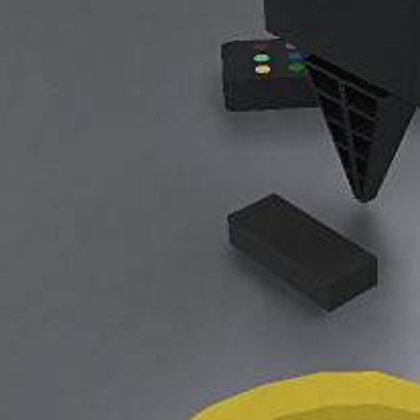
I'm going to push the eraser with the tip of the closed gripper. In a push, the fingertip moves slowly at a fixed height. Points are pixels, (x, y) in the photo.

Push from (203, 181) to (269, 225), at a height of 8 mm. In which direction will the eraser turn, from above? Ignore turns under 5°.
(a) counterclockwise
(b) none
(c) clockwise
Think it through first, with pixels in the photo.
In the photo, it goes mostly right.
The center of mass is at (300, 249).
The push's line passes through the center of mass.
Pushing right, through the center of mass, slides it with almost no turn.
Answer: b
